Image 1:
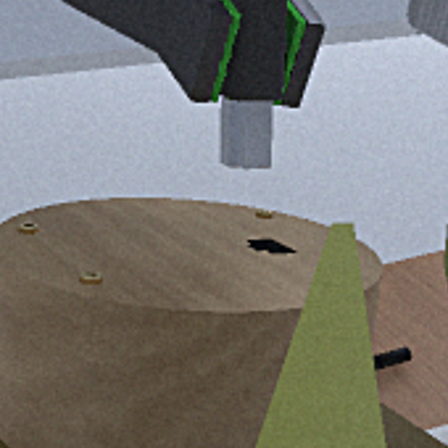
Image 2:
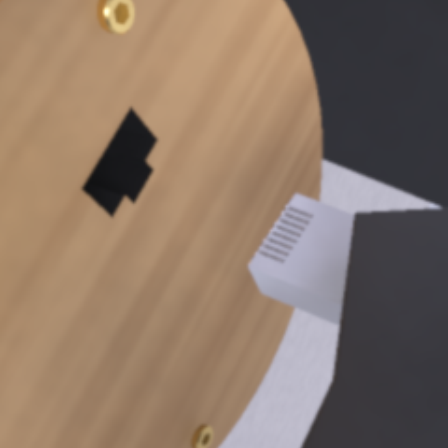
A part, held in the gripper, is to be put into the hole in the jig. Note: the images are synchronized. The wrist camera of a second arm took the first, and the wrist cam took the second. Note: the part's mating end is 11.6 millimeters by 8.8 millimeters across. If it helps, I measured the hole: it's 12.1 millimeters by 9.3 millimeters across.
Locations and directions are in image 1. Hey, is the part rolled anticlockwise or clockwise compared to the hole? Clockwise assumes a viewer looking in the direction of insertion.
clockwise

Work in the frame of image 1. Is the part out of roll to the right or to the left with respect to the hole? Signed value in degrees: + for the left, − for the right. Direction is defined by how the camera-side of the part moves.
8

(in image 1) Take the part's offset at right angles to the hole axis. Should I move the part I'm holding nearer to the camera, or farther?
I should move it farther.

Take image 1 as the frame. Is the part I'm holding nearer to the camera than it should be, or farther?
It's nearer than it should be.

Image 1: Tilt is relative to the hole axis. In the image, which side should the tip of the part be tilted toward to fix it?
Left

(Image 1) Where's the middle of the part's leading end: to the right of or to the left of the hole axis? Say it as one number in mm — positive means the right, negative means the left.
-7

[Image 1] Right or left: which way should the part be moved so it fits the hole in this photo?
right

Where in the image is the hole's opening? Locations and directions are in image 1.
(271, 246)

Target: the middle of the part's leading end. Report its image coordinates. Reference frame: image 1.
(246, 164)

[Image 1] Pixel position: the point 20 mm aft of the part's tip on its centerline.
(249, 73)

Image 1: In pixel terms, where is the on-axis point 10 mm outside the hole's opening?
(275, 204)

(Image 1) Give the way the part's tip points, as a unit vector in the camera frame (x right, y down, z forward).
[-0.03, 0.97, 0.24]

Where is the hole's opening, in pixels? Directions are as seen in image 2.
(121, 163)

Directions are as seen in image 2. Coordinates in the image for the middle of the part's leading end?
(276, 242)

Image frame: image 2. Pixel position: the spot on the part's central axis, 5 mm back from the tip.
(310, 256)

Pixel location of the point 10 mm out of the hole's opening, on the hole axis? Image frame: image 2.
(186, 184)

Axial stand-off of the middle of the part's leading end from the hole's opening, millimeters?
20 mm

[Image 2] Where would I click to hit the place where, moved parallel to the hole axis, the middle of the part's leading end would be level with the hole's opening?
(153, 201)

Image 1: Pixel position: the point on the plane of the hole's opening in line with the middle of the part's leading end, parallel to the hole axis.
(239, 248)

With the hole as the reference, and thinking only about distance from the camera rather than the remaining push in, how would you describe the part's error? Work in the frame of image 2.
Further from the camera than the target
